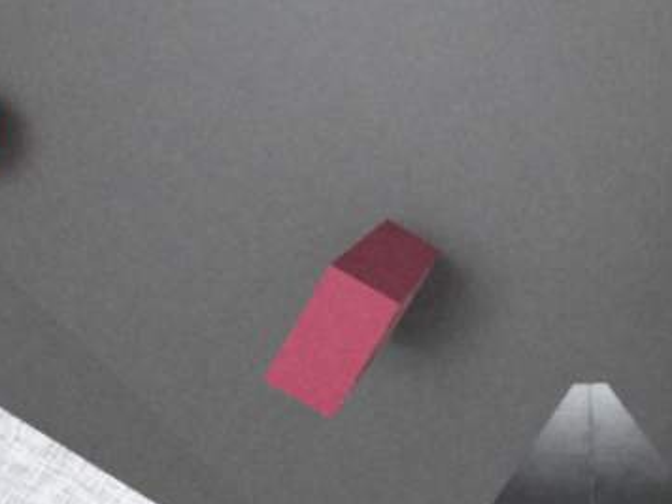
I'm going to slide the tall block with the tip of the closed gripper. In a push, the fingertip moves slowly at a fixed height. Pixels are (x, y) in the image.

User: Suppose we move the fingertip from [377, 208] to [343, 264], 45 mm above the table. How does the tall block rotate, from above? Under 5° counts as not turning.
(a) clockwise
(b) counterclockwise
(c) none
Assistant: b
